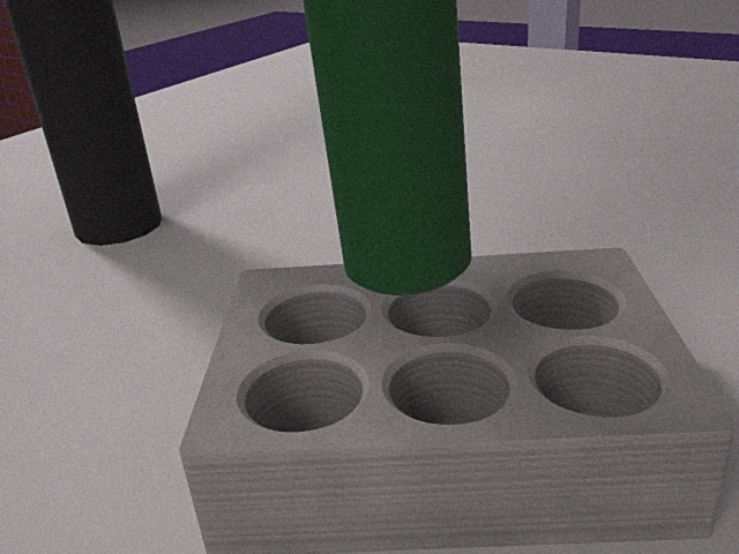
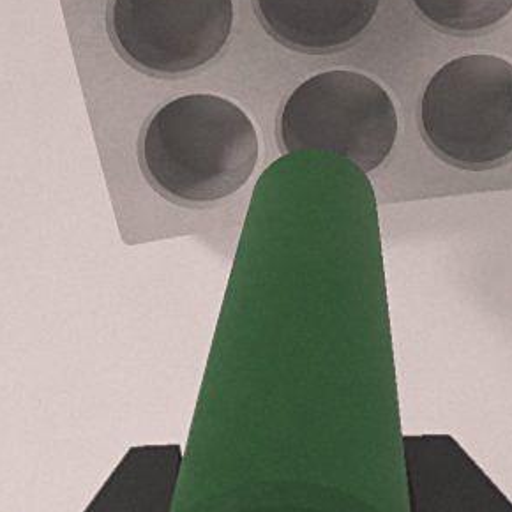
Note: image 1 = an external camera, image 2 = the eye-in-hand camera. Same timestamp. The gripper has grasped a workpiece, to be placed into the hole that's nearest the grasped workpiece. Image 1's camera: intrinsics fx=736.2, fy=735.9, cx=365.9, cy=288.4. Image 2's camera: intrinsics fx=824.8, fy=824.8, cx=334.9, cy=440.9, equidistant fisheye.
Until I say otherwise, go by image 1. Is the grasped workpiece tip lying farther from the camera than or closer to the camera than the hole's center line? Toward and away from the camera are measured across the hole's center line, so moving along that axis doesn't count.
closer
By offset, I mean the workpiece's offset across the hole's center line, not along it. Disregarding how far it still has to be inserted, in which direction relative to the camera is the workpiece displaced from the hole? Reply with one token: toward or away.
toward
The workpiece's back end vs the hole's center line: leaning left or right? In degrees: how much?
3° left
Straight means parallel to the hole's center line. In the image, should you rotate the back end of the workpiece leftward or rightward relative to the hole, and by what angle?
Rightward, 3°
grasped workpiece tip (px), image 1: (408, 267)
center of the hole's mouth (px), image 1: (448, 380)
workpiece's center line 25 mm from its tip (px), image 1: (398, 171)
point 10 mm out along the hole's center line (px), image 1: (447, 351)
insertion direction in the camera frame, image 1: [0.08, 0.87, 0.49]
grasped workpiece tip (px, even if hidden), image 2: (313, 205)
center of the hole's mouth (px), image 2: (339, 127)
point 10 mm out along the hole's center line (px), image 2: (341, 137)
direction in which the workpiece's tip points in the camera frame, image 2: [0.00, -0.60, 0.80]
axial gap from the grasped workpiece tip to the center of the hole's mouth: 41.2 mm
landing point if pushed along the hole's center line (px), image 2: (311, 157)
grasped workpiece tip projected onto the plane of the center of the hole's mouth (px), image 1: (415, 399)
